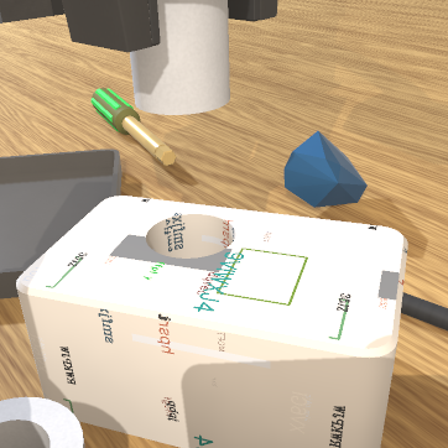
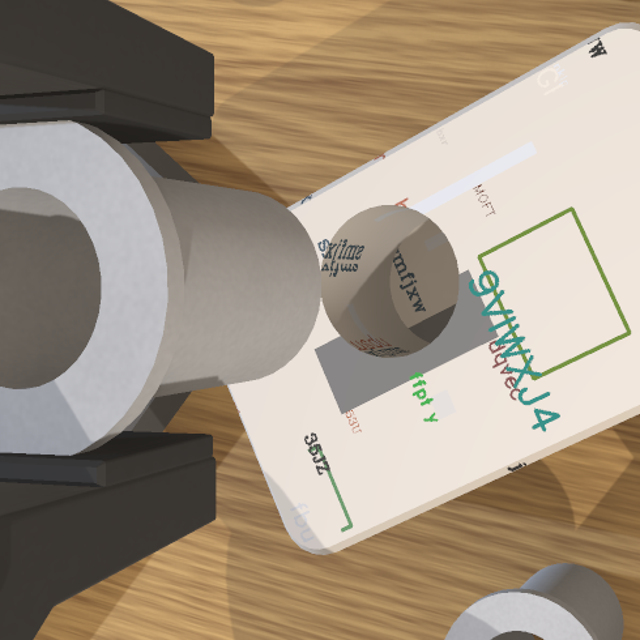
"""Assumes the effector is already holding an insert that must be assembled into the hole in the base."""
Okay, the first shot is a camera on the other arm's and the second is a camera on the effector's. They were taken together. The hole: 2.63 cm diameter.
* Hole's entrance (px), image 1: [190, 234]
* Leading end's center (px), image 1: [182, 100]
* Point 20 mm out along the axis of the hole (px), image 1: [186, 171]
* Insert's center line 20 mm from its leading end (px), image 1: [177, 17]
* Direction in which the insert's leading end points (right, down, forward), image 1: [0.05, 0.86, 0.51]
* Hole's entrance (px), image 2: [388, 281]
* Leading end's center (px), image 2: [236, 286]
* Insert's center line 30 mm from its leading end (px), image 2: [18, 288]
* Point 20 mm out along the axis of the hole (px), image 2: [321, 281]
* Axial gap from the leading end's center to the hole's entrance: 40.0 mm
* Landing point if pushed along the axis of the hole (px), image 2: [392, 284]
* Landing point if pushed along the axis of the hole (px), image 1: [191, 236]

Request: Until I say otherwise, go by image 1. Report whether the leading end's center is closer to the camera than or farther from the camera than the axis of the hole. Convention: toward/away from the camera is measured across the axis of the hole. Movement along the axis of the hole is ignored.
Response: Closer

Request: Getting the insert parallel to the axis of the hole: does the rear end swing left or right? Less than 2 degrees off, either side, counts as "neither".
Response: neither

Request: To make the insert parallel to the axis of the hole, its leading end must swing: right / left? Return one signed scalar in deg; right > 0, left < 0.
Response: -0.2
